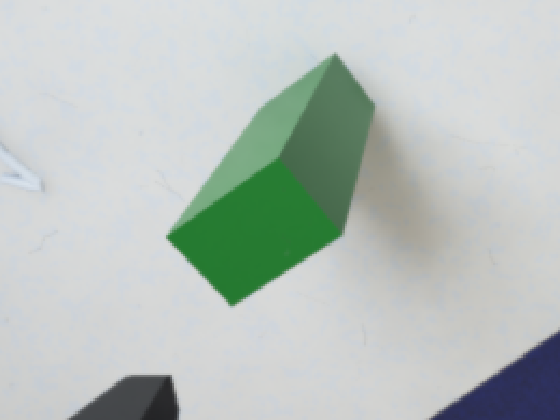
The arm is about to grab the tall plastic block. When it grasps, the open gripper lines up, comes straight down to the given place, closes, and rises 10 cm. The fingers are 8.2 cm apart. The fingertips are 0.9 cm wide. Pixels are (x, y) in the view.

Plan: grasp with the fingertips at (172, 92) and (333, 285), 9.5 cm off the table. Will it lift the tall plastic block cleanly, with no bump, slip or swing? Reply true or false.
true
